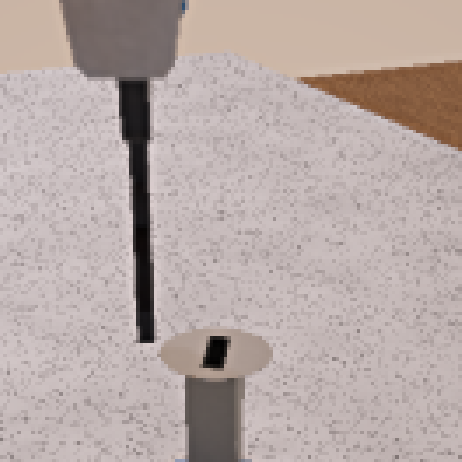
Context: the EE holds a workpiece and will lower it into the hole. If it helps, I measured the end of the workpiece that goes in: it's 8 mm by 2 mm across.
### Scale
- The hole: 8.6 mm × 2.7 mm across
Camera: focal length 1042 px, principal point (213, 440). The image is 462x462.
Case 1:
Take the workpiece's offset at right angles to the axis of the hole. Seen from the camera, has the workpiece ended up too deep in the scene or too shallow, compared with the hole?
Too deep

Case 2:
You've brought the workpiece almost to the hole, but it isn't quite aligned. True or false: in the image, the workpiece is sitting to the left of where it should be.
True

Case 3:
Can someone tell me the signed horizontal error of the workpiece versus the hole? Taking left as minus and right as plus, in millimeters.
-8.5 mm
